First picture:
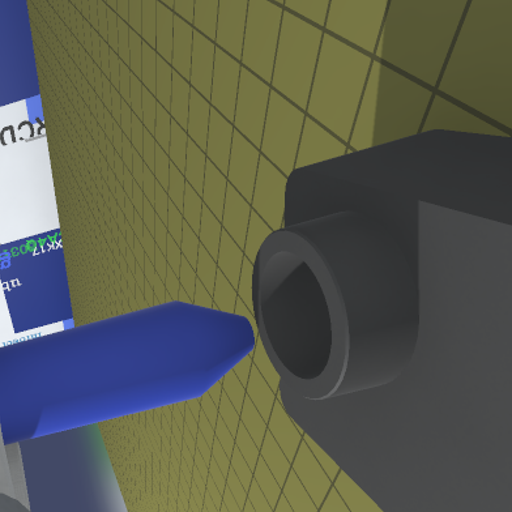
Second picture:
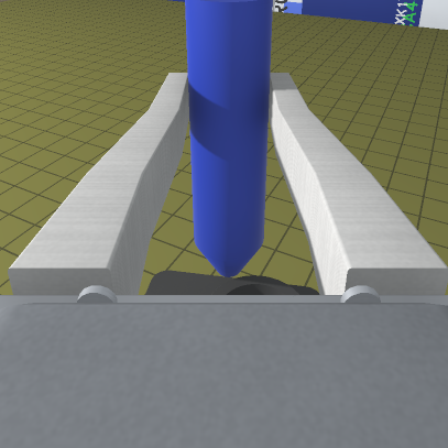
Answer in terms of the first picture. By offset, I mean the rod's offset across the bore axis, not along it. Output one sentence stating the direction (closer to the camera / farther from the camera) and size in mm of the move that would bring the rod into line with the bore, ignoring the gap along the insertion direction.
Move it 22.8 mm closer to the camera.
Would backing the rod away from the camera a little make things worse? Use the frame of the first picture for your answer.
Yes
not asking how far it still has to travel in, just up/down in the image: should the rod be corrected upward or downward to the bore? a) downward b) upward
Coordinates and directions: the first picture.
b
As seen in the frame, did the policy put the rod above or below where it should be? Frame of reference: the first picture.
Below
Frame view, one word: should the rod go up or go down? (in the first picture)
up
